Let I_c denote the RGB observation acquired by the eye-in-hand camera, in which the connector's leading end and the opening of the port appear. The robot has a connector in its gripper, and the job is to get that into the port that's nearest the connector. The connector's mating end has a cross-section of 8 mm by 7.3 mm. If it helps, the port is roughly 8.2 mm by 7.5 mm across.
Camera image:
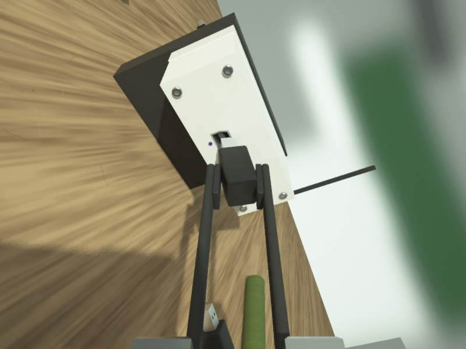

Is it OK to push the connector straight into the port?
Not yet. Tilt the connector's rear end 9° to the left, pivoting on its leading end. Turn it 22° anticlockwise, as seen from its rear end. Shift the connector 2.9 mm to the left and 0.9 mm toward the viewer. Then push it straight in.

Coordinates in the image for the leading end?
x=228, y=144

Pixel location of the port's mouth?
x=222, y=139

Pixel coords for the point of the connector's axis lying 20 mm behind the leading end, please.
x=235, y=169

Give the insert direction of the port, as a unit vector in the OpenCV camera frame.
[-0.03, -0.62, 0.78]

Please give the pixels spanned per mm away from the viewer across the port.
1.7

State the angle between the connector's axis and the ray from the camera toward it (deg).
36

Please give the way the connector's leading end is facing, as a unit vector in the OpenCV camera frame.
[-0.18, -0.63, 0.75]

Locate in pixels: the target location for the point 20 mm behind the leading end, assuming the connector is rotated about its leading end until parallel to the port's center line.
x=228, y=169

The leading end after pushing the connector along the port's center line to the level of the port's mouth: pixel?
x=228, y=140

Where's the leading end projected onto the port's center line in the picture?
x=222, y=142
